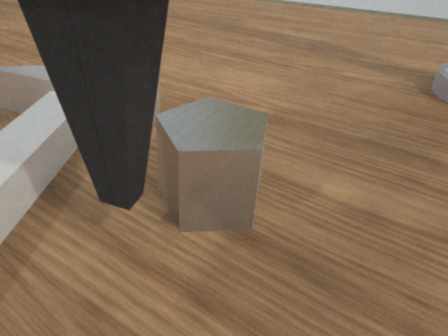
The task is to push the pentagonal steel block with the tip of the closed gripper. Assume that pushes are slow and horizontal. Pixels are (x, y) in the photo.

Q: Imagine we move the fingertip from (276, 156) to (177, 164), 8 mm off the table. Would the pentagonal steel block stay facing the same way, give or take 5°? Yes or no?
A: No
